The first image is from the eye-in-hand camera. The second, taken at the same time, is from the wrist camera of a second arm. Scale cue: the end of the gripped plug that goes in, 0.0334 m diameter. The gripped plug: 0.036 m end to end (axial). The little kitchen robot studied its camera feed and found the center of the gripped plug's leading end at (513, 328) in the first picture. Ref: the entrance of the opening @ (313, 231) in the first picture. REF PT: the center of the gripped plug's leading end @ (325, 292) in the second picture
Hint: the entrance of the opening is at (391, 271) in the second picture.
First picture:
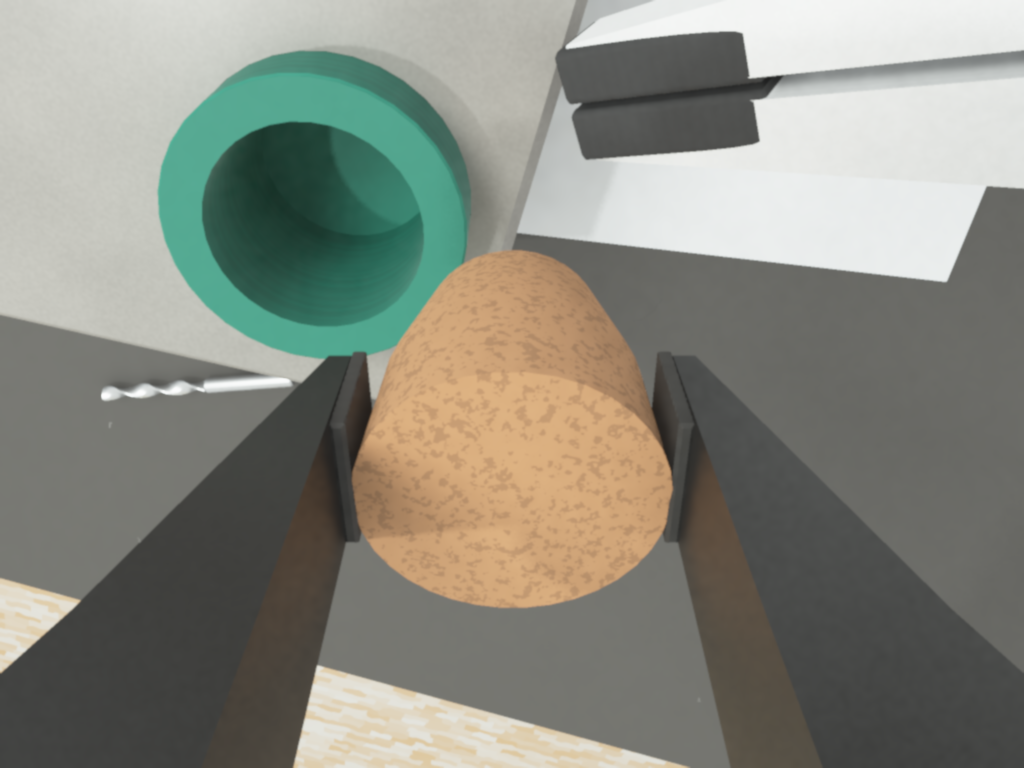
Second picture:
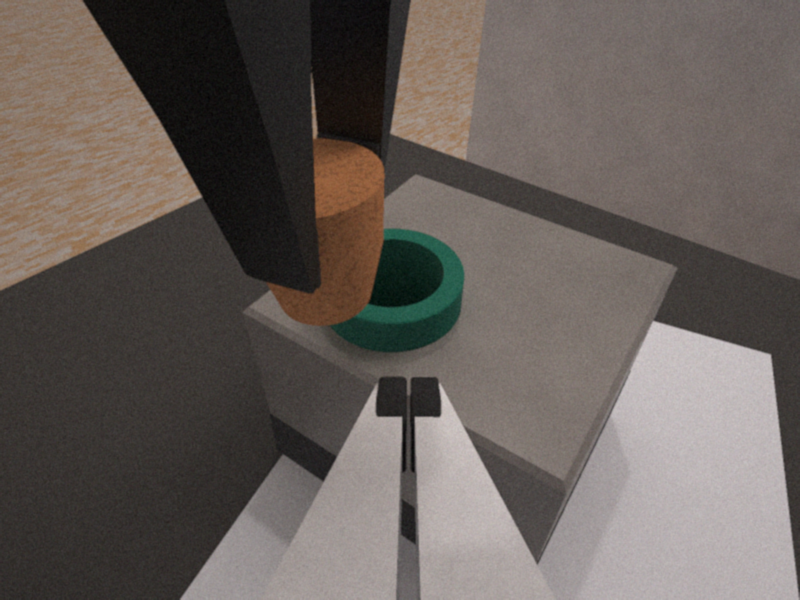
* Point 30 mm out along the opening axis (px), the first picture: (266, 330)
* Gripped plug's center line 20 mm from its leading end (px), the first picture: (512, 411)
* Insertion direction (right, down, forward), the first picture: [0.01, -0.56, 0.83]
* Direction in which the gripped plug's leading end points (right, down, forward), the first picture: [0.01, -0.58, 0.81]
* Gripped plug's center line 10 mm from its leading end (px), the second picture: (321, 264)
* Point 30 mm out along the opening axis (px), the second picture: (390, 192)
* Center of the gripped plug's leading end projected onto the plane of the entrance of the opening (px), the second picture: (330, 330)
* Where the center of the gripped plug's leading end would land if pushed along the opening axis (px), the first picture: (513, 280)
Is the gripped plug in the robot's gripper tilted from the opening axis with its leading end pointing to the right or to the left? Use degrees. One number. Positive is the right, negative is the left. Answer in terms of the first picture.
0
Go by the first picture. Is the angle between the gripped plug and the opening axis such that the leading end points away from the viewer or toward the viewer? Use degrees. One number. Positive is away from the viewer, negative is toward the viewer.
-1
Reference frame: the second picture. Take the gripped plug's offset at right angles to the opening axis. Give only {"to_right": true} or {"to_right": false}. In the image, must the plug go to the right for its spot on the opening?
{"to_right": true}
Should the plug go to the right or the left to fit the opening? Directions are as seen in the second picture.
It should go to the right.
